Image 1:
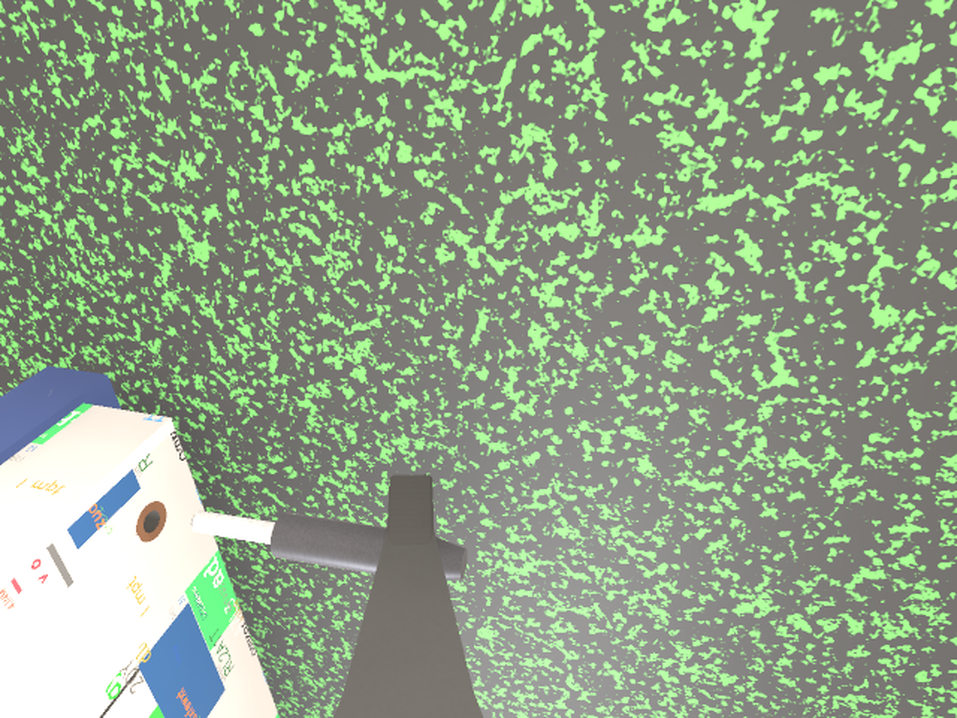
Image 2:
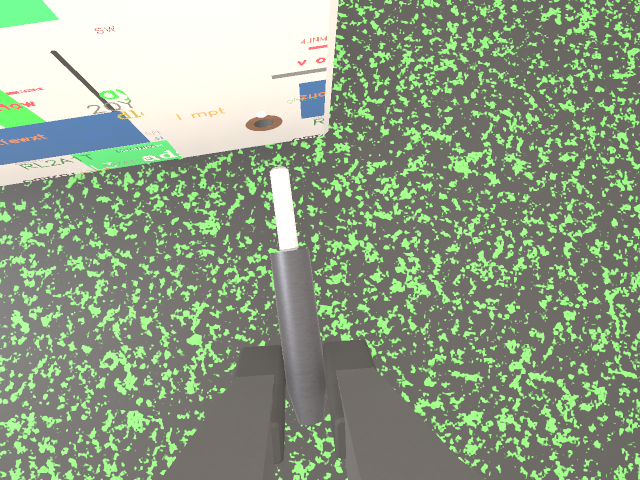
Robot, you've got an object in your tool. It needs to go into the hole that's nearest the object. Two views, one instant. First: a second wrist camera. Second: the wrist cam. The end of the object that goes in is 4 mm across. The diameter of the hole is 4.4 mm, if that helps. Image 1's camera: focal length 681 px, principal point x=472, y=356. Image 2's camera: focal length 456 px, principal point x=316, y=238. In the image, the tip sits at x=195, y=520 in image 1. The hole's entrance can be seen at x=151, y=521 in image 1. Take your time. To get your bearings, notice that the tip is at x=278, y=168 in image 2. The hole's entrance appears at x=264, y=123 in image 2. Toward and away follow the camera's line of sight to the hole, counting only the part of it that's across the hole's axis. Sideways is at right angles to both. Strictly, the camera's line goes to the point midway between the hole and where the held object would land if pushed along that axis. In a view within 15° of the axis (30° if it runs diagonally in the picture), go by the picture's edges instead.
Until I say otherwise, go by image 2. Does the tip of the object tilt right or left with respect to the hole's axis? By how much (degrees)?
Right, 1°
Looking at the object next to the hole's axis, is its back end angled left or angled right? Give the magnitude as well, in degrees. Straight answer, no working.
Left, 1°
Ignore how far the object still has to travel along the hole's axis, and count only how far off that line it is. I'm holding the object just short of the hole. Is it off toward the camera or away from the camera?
It's off away from the camera.
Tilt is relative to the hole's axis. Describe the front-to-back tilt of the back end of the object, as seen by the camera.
Leaning away from the camera
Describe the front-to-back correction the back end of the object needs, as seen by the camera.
Leaning toward the camera
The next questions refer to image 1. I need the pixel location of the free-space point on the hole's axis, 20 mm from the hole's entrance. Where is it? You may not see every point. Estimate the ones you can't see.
x=238, y=540
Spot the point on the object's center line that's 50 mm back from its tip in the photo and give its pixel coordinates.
x=447, y=561
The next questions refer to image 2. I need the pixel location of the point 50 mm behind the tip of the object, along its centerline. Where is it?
x=309, y=405
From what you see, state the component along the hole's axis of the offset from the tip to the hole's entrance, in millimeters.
10 mm
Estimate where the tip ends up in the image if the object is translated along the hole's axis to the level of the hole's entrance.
x=271, y=124
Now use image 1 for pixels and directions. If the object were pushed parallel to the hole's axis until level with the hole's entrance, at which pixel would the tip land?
x=153, y=511
